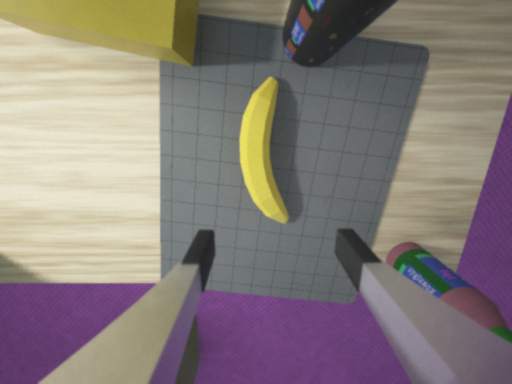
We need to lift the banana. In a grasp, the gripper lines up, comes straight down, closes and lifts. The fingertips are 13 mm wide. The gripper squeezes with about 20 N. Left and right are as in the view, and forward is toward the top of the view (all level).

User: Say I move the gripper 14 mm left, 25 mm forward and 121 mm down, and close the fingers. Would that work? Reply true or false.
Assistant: true

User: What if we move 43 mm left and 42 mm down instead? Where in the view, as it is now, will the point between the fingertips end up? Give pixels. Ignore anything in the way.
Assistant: [212, 212]

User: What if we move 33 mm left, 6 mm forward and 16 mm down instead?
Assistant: [220, 220]

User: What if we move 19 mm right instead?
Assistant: [309, 241]

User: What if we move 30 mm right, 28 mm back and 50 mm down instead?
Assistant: [306, 241]
